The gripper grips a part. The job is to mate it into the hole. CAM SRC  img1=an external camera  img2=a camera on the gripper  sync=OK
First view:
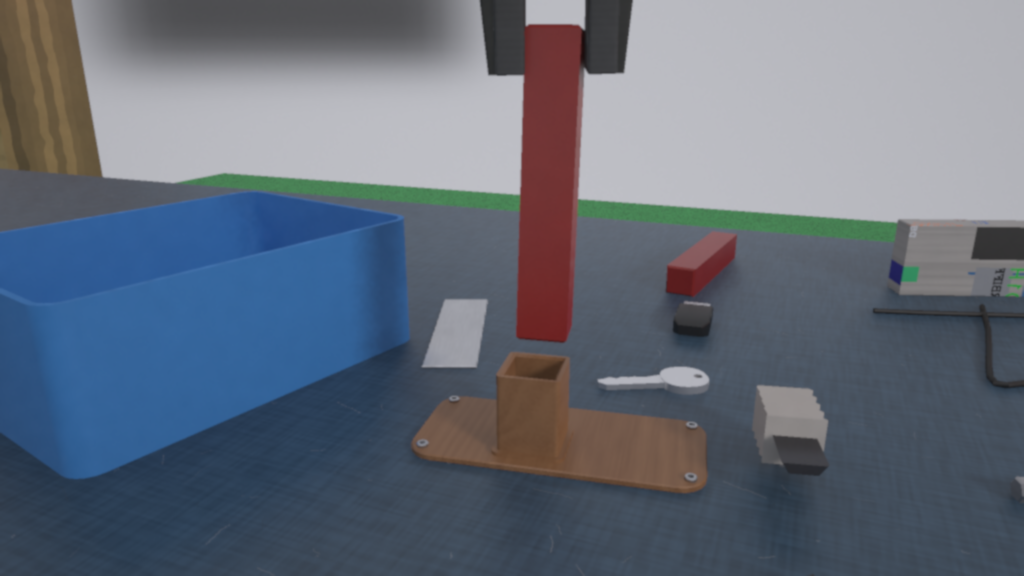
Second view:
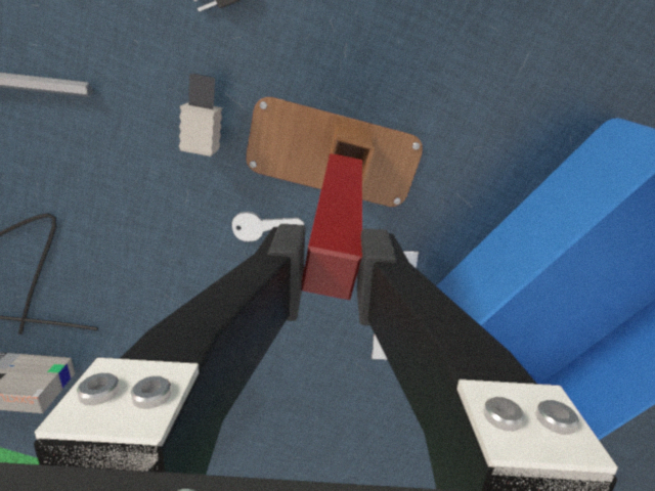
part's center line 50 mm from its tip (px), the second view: (338, 209)
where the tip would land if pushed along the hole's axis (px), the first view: (544, 363)
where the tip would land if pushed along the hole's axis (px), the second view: (342, 165)
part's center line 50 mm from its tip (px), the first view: (550, 192)
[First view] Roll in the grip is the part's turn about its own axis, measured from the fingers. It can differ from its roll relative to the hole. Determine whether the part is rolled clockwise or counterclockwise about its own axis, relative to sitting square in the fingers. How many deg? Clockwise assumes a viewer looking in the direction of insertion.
clockwise, 8°
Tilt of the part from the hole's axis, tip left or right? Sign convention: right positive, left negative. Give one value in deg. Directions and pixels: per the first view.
-2
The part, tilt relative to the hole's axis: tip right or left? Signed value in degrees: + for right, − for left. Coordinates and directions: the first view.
-2
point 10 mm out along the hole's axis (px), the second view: (349, 166)
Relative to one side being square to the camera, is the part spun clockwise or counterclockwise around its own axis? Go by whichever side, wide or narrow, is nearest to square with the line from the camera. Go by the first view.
clockwise
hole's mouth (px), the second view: (349, 161)
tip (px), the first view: (544, 334)
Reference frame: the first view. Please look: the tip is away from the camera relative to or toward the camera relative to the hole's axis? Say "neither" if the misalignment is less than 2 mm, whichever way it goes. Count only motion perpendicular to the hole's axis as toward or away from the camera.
away
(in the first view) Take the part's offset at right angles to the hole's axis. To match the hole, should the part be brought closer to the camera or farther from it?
Closer
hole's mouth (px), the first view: (533, 366)
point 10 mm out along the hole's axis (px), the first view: (534, 340)
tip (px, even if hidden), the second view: (342, 171)
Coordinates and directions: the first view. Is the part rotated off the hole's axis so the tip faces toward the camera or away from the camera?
toward
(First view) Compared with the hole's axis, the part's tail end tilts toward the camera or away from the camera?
away
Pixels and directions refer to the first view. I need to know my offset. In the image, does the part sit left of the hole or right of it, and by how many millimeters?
Right of it, 4 mm
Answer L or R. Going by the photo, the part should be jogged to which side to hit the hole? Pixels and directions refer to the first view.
L
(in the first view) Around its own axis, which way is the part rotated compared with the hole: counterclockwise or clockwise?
counterclockwise
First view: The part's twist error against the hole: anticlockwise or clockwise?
The twist error is anticlockwise.
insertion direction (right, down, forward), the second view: [0.04, -0.44, 0.90]
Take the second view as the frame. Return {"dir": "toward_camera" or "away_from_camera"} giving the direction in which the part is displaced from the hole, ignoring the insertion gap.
{"dir": "away_from_camera"}
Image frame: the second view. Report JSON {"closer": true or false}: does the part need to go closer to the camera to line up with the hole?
{"closer": true}
